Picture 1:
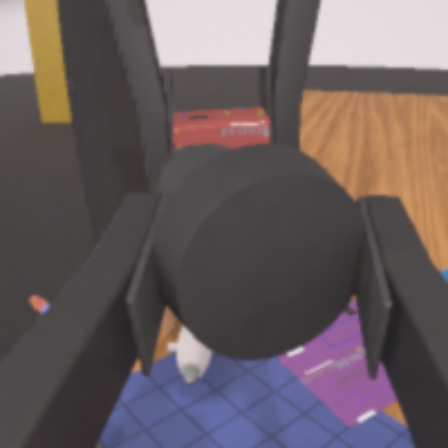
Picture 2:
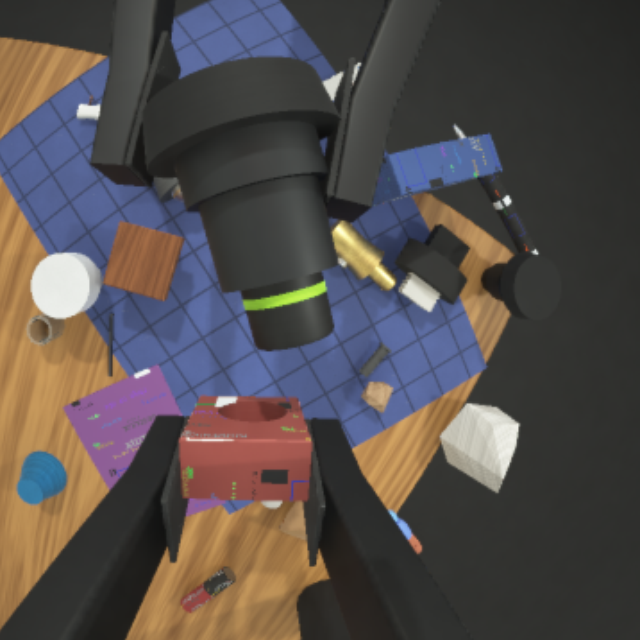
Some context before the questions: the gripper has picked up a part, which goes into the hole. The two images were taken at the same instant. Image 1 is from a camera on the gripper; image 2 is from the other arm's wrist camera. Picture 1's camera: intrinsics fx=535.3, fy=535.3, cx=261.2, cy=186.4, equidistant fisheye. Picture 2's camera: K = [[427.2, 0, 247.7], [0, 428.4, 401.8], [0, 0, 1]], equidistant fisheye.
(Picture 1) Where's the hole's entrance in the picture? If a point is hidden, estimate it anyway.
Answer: (220, 189)

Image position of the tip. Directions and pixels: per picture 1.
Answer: (190, 176)

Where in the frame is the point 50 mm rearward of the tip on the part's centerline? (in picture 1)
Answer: (249, 241)

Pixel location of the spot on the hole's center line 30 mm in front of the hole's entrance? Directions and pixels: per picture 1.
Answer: (227, 229)

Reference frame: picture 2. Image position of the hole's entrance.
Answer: (252, 410)

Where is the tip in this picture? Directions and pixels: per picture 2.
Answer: (295, 338)

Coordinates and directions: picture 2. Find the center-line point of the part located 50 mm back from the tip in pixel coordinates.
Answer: (247, 155)

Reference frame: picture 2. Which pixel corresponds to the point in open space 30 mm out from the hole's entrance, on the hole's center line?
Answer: (254, 317)

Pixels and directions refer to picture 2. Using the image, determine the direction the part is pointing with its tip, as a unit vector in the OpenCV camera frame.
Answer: [0.26, 0.91, 0.33]

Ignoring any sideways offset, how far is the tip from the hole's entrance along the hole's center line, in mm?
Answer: 26.4 mm

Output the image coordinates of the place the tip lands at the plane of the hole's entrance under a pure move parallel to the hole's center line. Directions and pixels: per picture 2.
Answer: (291, 431)

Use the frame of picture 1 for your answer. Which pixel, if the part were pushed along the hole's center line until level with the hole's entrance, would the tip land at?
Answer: (188, 146)

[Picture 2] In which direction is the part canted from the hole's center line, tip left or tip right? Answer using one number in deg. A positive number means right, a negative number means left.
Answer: +15

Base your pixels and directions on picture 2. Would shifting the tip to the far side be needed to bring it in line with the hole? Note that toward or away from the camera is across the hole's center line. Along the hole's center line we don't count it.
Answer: Yes

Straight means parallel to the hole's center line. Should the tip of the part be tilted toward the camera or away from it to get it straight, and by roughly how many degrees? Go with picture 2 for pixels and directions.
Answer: Toward the camera, 5°
